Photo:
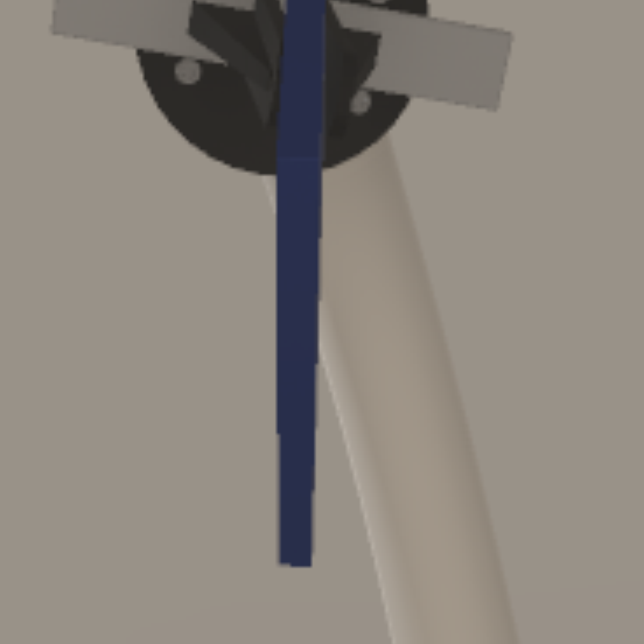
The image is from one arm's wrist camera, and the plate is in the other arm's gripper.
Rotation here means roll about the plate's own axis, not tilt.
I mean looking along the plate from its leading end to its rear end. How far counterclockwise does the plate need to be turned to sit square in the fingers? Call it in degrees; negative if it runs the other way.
-10

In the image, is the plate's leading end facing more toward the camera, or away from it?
toward

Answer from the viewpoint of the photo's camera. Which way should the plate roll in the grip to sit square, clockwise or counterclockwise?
clockwise
